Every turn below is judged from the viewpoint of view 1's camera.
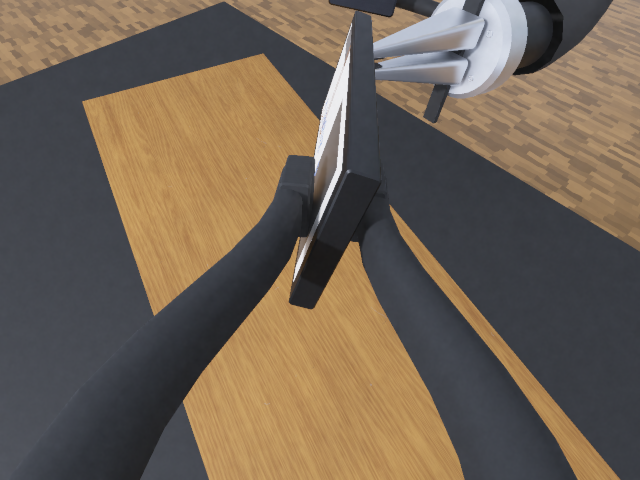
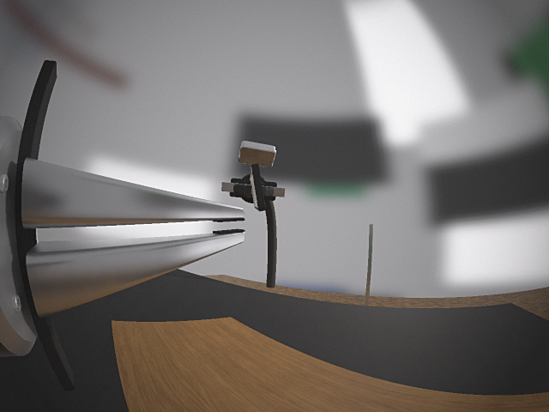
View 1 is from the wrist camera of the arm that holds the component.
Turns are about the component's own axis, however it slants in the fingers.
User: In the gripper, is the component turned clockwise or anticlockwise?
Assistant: clockwise
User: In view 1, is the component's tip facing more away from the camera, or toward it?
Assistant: away
